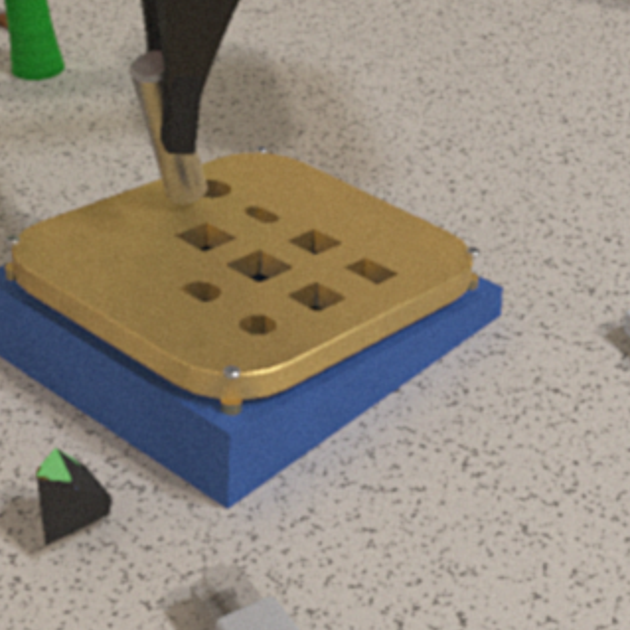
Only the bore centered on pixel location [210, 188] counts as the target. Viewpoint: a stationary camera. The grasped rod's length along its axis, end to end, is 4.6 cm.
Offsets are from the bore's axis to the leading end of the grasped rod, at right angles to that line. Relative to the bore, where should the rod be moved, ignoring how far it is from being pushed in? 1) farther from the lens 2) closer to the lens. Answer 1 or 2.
1
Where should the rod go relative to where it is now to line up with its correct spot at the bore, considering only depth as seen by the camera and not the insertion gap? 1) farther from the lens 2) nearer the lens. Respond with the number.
1
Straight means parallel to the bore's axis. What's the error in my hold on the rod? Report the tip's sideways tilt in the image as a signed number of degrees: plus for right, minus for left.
11°
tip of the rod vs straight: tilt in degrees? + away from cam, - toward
+19°
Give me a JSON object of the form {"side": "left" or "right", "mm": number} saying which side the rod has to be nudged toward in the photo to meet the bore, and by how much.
{"side": "right", "mm": 6.7}
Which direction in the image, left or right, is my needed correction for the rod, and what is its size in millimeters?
Right, 6.7 mm
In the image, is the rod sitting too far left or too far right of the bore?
Left
